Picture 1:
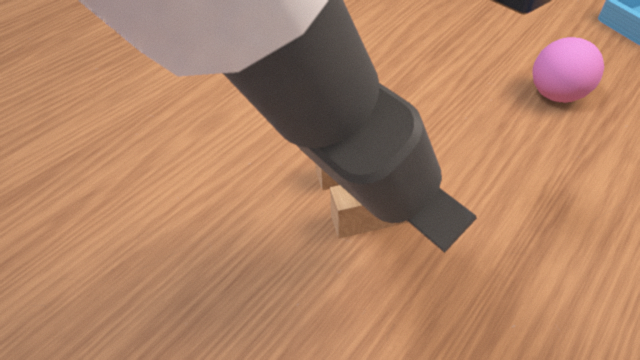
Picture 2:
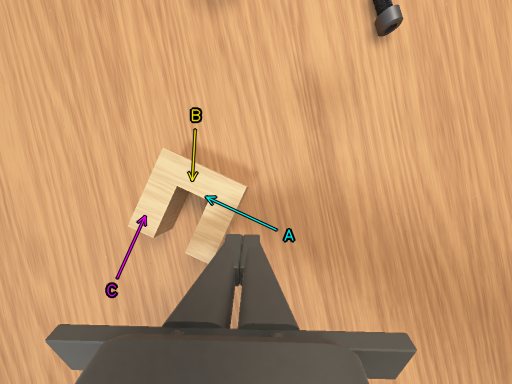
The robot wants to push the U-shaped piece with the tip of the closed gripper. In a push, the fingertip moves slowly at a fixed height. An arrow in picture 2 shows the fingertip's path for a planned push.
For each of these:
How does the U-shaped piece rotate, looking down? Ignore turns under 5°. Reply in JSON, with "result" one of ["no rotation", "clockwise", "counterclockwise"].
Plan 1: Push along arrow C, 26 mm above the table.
{"result": "clockwise"}
